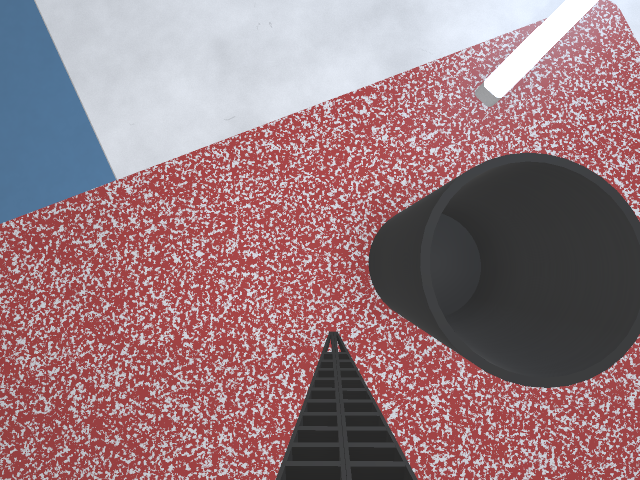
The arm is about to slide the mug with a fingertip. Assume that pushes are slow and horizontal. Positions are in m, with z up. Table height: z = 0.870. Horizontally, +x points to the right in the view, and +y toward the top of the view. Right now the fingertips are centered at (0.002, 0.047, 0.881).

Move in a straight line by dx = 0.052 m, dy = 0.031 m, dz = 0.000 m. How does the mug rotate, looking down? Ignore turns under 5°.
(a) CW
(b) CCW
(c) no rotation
c

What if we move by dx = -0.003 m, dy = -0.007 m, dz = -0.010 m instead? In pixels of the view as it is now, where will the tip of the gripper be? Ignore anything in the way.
(328, 339)

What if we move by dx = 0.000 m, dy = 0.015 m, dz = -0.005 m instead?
(332, 310)
